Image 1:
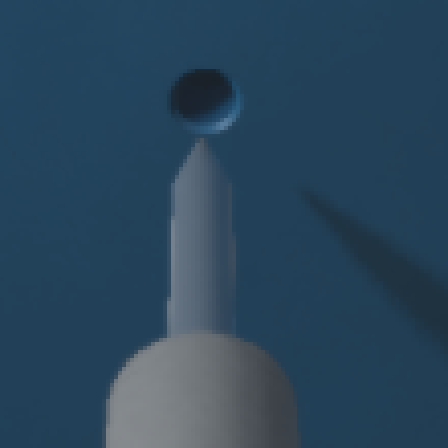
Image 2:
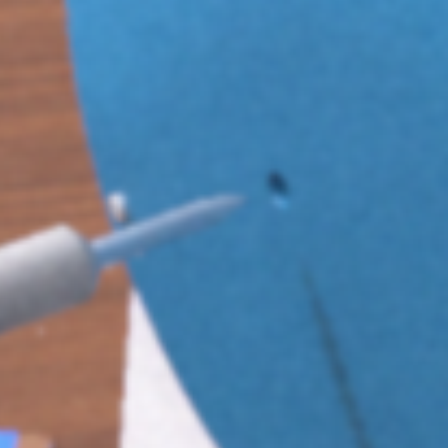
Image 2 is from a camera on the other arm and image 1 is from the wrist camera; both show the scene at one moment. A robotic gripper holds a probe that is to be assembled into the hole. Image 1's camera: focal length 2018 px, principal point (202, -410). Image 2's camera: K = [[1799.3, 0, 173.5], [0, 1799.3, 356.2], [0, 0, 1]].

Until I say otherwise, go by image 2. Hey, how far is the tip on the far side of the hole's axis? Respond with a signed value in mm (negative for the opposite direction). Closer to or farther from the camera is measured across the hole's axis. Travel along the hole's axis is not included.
0.1
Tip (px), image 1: (202, 141)
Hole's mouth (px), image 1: (205, 101)
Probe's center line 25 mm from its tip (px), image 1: (202, 374)
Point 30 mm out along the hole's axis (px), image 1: (204, 370)
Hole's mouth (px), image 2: (278, 188)
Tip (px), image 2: (246, 199)
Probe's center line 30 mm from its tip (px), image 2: (63, 268)
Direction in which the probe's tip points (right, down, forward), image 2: [0.85, -0.35, 0.40]
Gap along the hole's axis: 5.3 mm
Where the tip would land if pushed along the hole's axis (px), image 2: (277, 188)
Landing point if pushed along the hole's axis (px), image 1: (202, 101)
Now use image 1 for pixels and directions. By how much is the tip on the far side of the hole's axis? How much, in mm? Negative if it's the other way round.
0.0
